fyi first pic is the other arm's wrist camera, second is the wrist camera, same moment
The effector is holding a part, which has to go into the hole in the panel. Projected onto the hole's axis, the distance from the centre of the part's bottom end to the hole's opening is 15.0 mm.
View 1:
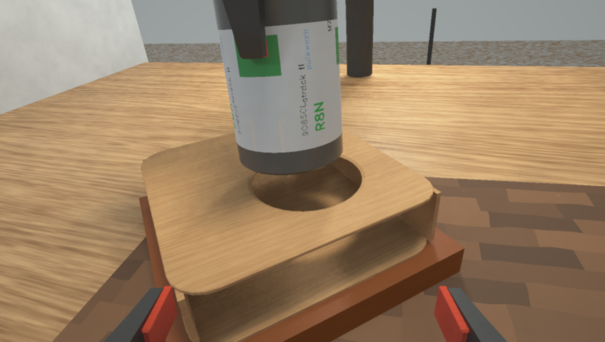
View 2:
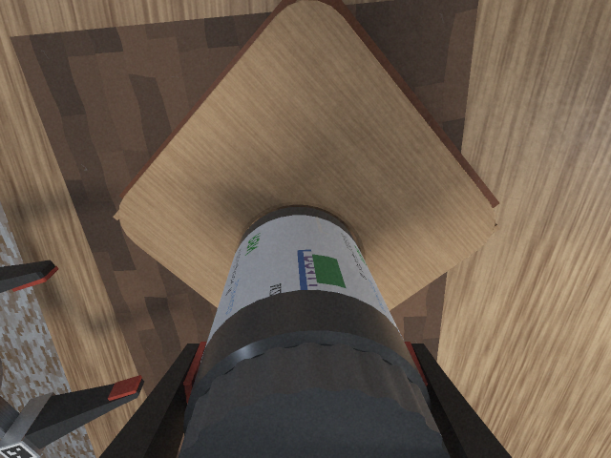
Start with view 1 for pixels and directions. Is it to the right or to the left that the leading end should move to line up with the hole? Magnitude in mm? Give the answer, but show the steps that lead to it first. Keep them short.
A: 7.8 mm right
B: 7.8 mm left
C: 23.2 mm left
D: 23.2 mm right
Leading end at (291, 154), hole at (306, 176)
Gap along the axis ≈ 15.0 mm
Pushed straight in, it lands at (293, 175)
Its miss has a component of 12.4 px to the left
Scale that way ≈ 1.59 px/mm
Offset = 12.4 / 1.59 = 7.8 mm
=> A

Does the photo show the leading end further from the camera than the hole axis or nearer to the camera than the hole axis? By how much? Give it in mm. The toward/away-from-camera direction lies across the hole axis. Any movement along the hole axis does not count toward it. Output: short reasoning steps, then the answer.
View 1: leading end at (291, 154), hole at (306, 176)
View 2: leading end at (297, 264), hole at (299, 263)
Let g be the gap along the axis, d the offset away from view 1's camera, and s the offset to the right in view 1
s ≈ -7.8 mm
In view 1 it looks 14.0 mm out along the axis: 0.85 g + 0.52 d + 0.01 s = 14.0
In view 2 it looks -1.1 mm across the axis (right is positive): 0.9 d + 0.43 s = -1.1
Solving: g = 15.0 mm, d = 2.5 mm
=> 2.5 mm further

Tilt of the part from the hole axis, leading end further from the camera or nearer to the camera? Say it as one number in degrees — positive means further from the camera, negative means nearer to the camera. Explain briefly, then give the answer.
Leading end at (291, 154)
50 mm back along its center line: (282, 71)
If it were straight, that would be at (283, 72)
The difference has a component of 2.5 px further from the camera
At about 0.47 px/mm, that's 2.5 / 0.47 = 5.3 mm
Its rear end leans asin(5.3 / 50) = 6° that way, so its leading end points nearer to the camera
=> -6
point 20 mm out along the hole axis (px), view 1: (304, 148)
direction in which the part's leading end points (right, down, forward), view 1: [0.08, 0.91, 0.40]
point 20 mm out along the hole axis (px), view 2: (297, 283)
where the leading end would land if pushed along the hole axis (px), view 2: (298, 250)

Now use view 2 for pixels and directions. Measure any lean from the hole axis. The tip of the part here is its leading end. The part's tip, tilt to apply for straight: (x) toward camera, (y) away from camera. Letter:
x

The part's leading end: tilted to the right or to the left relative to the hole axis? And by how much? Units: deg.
5° left

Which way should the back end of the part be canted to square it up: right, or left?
It should be canted left.

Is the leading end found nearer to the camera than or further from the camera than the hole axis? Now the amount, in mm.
8.1 mm nearer
